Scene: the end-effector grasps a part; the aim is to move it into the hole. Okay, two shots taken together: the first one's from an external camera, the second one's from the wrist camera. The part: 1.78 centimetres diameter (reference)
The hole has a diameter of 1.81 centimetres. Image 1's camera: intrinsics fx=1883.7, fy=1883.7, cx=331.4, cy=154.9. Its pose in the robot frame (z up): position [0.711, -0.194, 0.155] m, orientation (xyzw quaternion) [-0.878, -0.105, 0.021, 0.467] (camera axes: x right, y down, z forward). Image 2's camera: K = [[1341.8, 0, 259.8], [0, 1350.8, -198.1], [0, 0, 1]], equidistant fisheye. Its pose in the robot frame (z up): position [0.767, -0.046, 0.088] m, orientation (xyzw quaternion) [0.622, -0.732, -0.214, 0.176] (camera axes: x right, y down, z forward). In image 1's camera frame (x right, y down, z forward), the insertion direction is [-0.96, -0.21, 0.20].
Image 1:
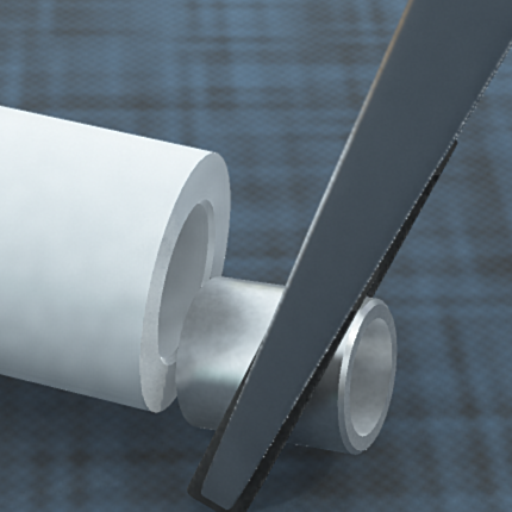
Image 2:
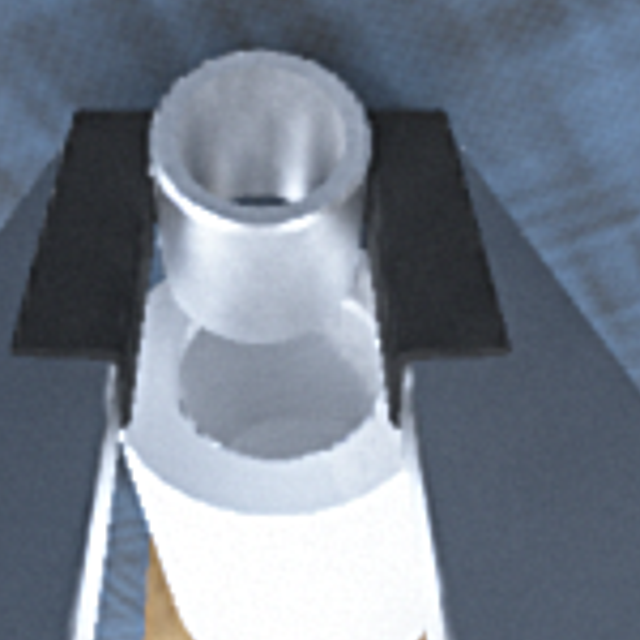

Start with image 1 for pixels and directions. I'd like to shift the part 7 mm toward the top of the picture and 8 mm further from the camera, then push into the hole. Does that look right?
Not yet. That move goes the wrong way. Swing the part's back end 4° toward the bottom of the picture and 10° further from the camera, pivoting on its leading end. Shift the part 7 mm toward the top of the picture and 8 mm nearer to the camera. Then guide it straight in.
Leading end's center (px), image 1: x=209, y=351
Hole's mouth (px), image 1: x=187, y=282
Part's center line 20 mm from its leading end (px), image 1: x=368, y=376
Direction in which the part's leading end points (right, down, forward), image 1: [-0.93, -0.10, 0.36]
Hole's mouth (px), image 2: x=280, y=368
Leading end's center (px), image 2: x=260, y=256
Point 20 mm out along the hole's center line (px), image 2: x=260, y=224
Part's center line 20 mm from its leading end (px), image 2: x=260, y=137
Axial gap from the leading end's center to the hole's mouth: 2 mm
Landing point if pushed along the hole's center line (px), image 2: x=262, y=272
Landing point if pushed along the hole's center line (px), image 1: x=190, y=347
